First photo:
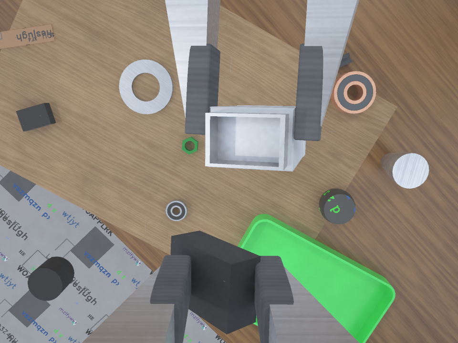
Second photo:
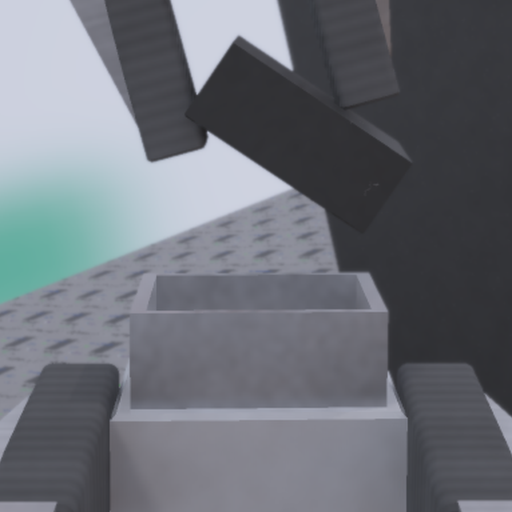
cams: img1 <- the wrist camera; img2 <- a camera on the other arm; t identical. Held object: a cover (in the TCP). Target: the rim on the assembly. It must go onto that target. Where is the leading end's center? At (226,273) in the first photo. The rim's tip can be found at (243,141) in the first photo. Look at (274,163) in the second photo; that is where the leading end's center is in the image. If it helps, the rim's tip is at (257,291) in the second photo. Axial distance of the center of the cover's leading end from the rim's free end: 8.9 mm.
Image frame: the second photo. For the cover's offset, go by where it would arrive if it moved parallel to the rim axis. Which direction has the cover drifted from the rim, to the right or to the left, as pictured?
It has drifted to the right.

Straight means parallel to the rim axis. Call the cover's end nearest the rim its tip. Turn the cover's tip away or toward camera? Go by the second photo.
toward

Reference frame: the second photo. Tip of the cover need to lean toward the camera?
Yes

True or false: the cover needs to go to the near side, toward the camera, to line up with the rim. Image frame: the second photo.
True

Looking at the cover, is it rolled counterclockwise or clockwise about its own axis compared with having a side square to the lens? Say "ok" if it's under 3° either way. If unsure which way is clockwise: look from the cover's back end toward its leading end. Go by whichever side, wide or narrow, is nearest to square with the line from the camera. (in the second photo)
counterclockwise

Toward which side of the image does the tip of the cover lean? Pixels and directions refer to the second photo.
Left

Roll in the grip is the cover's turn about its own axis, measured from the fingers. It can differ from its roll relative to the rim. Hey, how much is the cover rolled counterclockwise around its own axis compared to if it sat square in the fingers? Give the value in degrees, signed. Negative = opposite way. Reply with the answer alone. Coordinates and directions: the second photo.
-4
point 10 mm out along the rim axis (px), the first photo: (237,144)
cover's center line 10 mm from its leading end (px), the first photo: (203,279)
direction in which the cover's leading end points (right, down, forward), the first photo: [0.75, -0.06, 0.66]
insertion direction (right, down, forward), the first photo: [0.25, -0.16, 0.95]
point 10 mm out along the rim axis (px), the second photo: (258,206)
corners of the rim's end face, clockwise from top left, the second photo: (143,273), (368,272), (388,311), (129,313)
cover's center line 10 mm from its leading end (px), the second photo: (310,109)
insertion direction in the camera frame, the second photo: [0.00, 1.00, 0.08]
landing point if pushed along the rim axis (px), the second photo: (274,220)
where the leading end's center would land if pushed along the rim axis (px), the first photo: (232,263)

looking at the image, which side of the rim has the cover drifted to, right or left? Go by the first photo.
left
